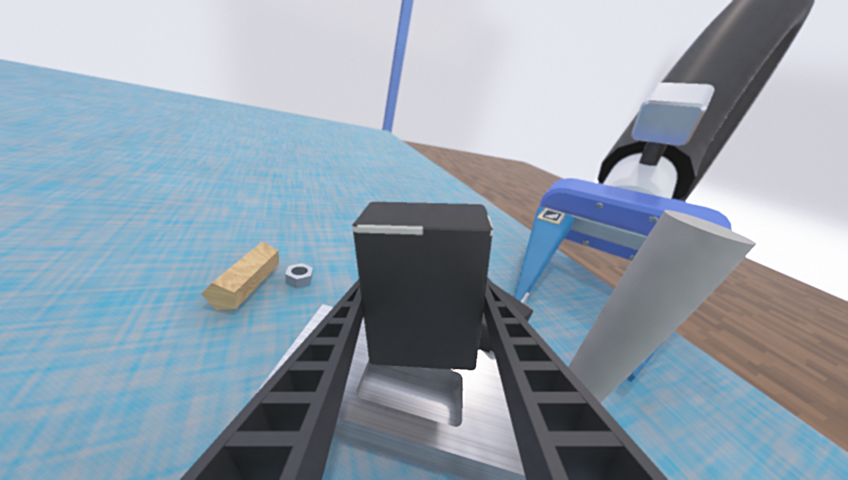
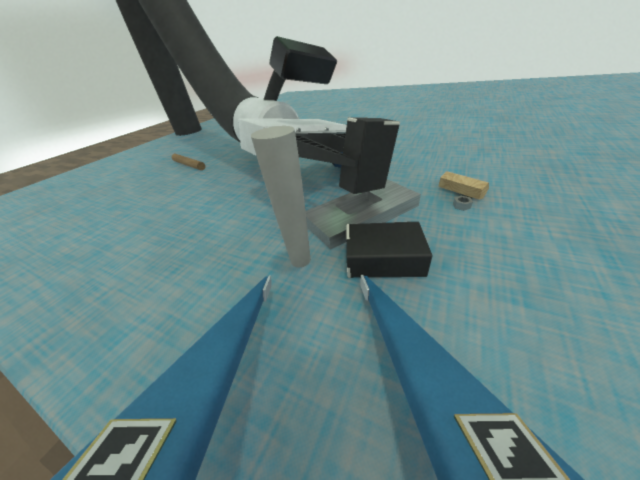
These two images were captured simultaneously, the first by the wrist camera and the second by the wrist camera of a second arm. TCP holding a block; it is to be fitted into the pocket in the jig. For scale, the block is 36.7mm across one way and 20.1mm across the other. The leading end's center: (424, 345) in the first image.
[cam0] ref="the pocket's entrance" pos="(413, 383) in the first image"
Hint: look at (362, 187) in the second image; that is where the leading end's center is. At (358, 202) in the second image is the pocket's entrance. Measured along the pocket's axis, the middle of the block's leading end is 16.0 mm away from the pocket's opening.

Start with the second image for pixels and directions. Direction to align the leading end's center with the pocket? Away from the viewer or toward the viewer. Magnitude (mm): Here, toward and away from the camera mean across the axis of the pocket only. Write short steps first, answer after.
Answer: The second image: leading end at (362, 187), pocket at (358, 202)
The first image: leading end at (424, 345), pocket at (413, 383)
Let g be the gap along the axis, d the offset away from the second image's camera, and s the offset to the right in the second image
s ≈ 3.0 mm
In the second image it looks 12.2 mm out along the axis: 0.86 g + 0.51 d = 12.2
In the first image it looks 13.0 mm out along the axis: 0.59 g - 0.68 d + 0.44 s = 13.0
Solving: g = 16.1 mm, d = -3.2 mm
Answer: away, 3.2 mm
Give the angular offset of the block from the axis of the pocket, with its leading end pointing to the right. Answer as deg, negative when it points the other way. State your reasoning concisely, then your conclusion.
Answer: Leading end at (362, 187)
50 mm back along its center line: (374, 121)
If it were straight, that would be at (362, 123)
The difference has a component of 12.3 px to the right
At about 1.42 px/mm, that's 12.3 / 1.42 = 8.7 mm
Its upper end leans asin(8.7 / 50) = 10° that way, so its leading end points to the left
Answer: -10
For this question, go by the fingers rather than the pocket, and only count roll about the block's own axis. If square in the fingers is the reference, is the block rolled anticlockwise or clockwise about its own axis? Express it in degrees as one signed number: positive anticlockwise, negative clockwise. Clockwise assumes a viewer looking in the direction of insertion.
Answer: -4
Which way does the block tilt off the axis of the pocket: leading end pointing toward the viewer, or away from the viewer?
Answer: toward
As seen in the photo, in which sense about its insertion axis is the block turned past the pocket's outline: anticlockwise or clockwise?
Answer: anticlockwise
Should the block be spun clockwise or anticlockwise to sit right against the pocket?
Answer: clockwise
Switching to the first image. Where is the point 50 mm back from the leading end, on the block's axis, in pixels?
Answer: (424, 217)
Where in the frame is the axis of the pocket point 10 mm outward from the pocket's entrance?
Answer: (419, 366)
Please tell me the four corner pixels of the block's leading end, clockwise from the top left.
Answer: (381, 324), (471, 328), (475, 371), (369, 364)
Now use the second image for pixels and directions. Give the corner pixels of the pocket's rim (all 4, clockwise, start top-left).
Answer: (333, 204), (367, 190), (383, 199), (348, 215)
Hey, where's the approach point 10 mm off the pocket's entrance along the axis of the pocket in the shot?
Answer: (358, 192)
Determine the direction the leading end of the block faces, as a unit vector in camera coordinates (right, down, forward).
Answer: [-0.08, 0.85, 0.52]
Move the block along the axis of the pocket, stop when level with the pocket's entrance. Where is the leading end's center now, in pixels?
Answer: (362, 203)
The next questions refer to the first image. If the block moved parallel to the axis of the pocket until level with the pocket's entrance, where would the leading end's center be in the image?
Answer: (414, 373)
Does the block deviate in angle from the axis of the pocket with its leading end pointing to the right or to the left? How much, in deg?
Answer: right, 13 deg
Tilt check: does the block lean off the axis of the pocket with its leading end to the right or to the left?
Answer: right
